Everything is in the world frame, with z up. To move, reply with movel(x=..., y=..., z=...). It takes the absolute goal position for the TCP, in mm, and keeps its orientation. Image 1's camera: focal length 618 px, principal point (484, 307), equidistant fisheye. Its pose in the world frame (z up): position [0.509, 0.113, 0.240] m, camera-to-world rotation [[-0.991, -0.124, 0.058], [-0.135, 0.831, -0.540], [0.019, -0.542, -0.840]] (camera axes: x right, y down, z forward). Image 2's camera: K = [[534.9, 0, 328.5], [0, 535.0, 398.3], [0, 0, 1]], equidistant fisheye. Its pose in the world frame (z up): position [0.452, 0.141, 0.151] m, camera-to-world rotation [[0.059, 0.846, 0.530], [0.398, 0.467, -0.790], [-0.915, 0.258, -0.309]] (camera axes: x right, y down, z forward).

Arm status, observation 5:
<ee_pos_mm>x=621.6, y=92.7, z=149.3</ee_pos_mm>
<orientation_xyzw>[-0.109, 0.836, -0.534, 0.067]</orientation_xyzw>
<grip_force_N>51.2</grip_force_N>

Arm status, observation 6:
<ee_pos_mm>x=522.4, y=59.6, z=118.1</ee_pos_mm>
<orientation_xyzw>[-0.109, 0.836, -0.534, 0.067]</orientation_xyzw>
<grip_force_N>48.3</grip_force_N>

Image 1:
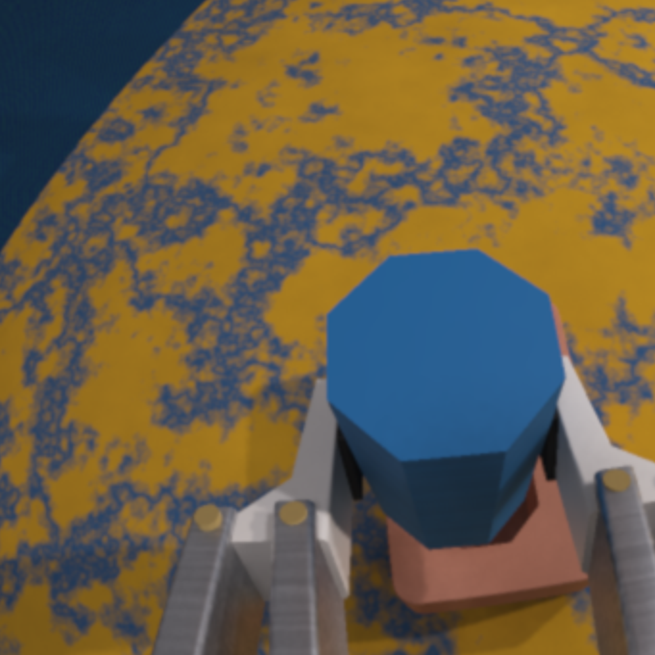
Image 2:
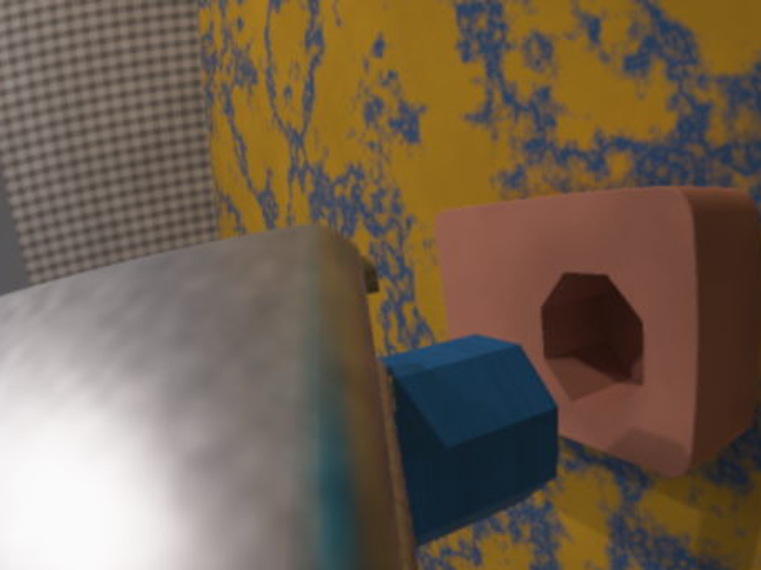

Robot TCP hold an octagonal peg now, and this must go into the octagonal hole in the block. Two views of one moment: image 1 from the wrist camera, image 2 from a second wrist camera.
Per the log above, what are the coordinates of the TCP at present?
x=522.4, y=59.6, z=118.1

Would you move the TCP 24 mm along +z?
movel(x=522.4, y=59.6, z=142.1)

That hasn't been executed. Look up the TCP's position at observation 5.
x=621.6, y=92.7, z=149.3
